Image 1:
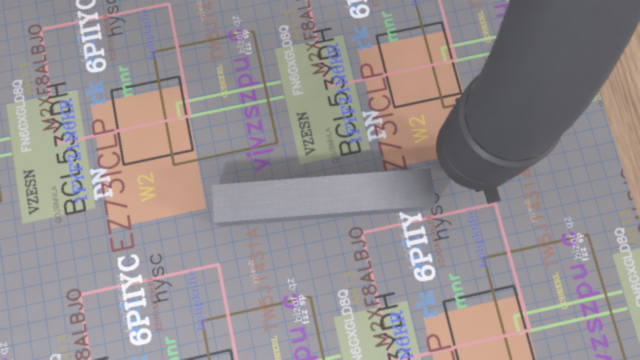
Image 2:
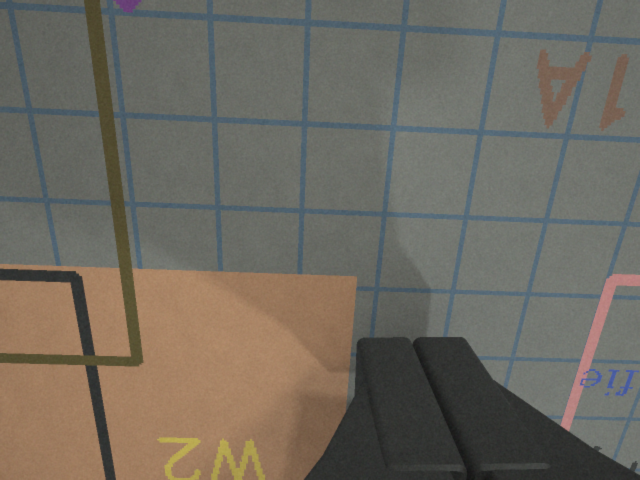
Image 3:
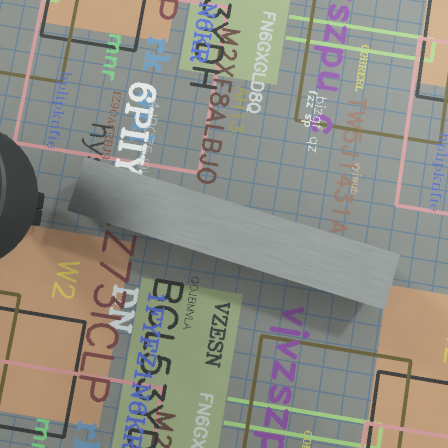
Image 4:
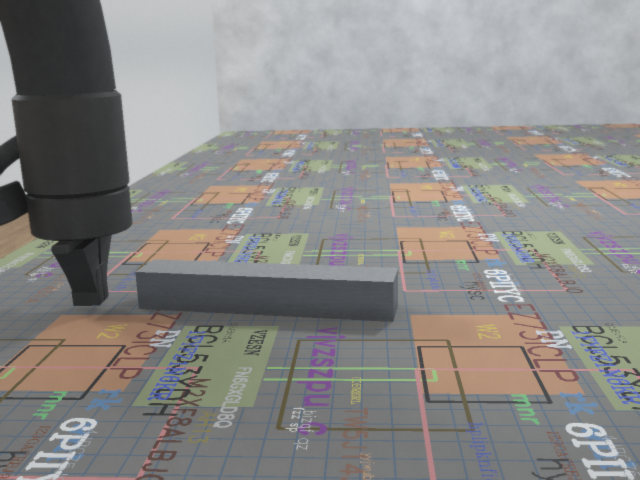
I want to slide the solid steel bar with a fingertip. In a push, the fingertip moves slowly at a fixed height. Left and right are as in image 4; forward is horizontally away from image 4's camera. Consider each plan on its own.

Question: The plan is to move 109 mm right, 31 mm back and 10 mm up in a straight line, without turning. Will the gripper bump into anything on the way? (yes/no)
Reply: yes

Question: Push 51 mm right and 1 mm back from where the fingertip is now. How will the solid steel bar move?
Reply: It slides along with almost no turn.

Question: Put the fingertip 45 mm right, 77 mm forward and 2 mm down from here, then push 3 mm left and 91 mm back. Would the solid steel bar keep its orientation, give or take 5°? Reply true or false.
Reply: false
